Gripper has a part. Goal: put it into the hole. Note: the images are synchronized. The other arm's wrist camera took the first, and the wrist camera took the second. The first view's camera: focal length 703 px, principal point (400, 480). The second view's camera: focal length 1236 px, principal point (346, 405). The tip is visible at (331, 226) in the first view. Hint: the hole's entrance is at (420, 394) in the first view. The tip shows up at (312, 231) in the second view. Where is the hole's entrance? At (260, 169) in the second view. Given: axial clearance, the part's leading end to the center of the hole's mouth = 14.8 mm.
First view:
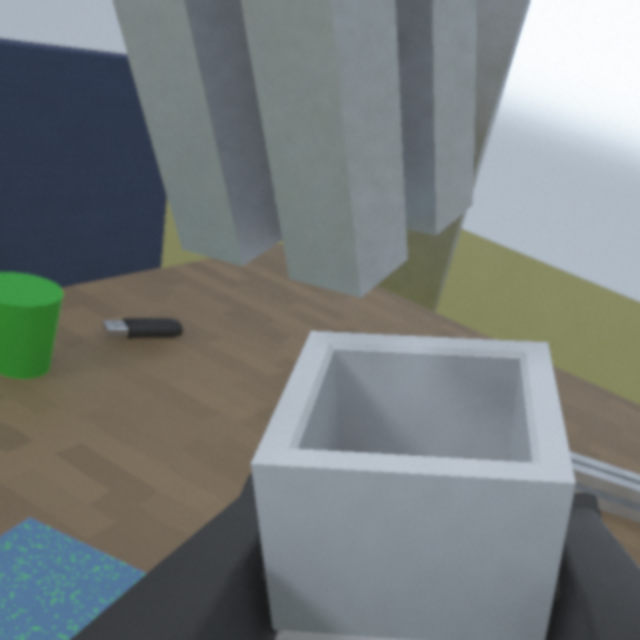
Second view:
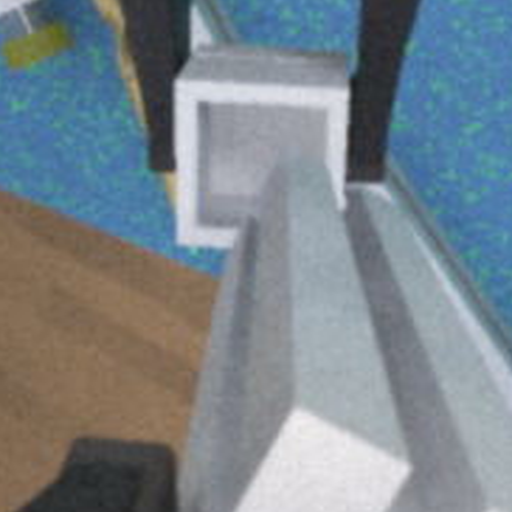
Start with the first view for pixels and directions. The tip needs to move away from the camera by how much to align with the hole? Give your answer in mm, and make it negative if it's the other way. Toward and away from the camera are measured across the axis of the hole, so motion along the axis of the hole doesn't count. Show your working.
The first view: tip at (331, 226), hole at (420, 394)
The second view: tip at (312, 231), hole at (260, 169)
Let g be the gap along the axis, d the offset away from the first view's camera, and s the offset to the right in the first view
s ≈ -8.7 mm
In the first view it looks 15.7 mm out along the axis: 0.88 g + 0.48 d + 0.03 s = 15.7
In the second view it looks 6.9 mm out along the axis: 0.28 g + 0.9 d + 0.32 s = 6.9
Solving: g = 14.8 mm, d = 6.2 mm
Answer: -6.2
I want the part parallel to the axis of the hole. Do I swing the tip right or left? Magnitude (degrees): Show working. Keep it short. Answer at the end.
Tip at (331, 226)
10 mm back along its center line: (317, 113)
If it were straight, that would be at (326, 109)
The difference has a component of 7.9 px left
At about 11.57 px/mm, that's 7.9 / 11.57 = 0.7 mm
Its rear end leans asin(0.7 / 10) = 4° that way, so its tip points right
Answer: left, 4°
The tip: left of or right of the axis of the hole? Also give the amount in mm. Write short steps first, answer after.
Tip at (331, 226), hole at (420, 394)
Gap along the axis ≈ 14.8 mm
Pushed straight in, it lands at (337, 366)
Its miss has a component of 82.9 px left
Scale that way ≈ 9.54 px/mm
Offset = 82.9 / 9.54 = 8.7 mm
Answer: left, 8.7 mm
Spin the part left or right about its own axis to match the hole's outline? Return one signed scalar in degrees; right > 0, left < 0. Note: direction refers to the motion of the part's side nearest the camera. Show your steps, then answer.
Across its tip, its midline runs from (251, 208) to (422, 246)
Matched to the hole, that would run from (230, 228) to (436, 225)
So it's rolled about 27° left
Answer: 27
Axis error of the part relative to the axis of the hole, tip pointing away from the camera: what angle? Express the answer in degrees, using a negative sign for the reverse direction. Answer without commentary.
8
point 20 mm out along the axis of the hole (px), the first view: (428, 186)
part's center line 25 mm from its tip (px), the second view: (316, 263)
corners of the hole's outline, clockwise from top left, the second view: (196, 102), (327, 109), (321, 234), (196, 227)
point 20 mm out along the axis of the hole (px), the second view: (250, 206)
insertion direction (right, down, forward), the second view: [0.01, -0.45, 0.89]
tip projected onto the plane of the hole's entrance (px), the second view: (315, 202)
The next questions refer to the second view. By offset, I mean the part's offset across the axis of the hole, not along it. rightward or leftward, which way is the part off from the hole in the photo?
rightward
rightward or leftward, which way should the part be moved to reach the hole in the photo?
leftward
